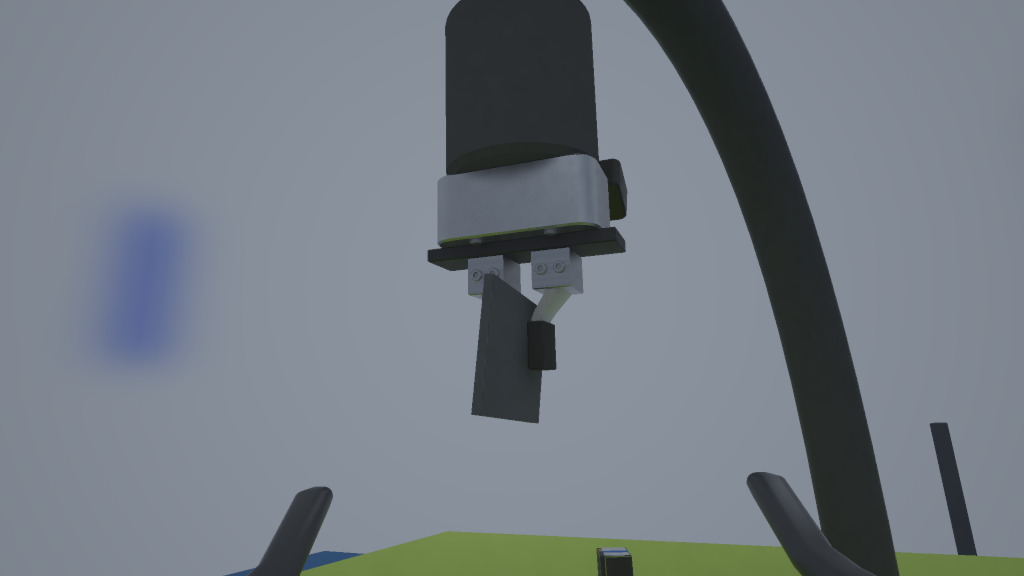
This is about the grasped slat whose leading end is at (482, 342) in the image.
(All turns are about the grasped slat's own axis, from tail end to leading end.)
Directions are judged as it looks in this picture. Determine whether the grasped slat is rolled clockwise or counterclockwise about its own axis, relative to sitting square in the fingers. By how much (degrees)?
4° clockwise

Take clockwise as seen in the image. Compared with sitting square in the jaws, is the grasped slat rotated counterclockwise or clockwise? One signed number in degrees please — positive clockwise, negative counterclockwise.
4

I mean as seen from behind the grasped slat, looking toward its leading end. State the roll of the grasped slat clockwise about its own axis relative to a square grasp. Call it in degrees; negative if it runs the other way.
-4
